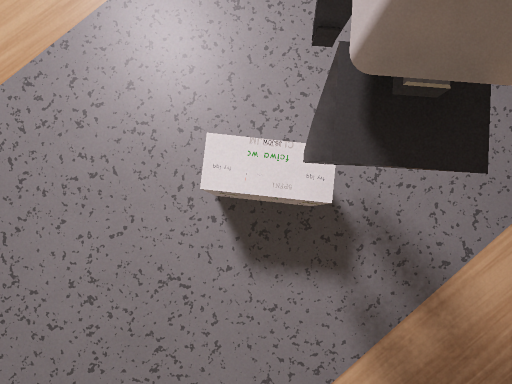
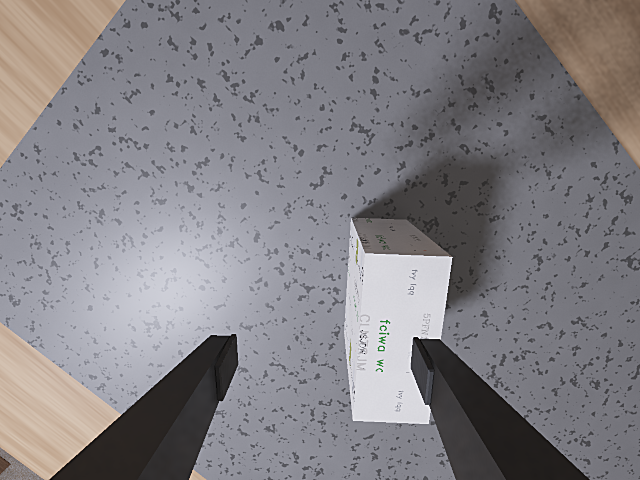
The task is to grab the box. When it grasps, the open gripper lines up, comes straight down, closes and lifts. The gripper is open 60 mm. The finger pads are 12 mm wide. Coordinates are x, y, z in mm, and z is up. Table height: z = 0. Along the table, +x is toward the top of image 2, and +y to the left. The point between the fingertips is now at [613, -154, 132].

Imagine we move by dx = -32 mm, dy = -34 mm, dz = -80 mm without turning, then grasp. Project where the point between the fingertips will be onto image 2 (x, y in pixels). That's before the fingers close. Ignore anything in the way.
[381, 323]

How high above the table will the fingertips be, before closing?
52 mm

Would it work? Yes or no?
Yes

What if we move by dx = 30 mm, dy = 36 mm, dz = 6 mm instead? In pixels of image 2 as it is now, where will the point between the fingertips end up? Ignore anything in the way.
[207, 275]

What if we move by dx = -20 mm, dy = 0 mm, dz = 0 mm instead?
[324, 399]

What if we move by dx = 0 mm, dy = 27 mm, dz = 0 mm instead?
[245, 349]

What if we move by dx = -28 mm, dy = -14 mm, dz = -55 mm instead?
[350, 338]
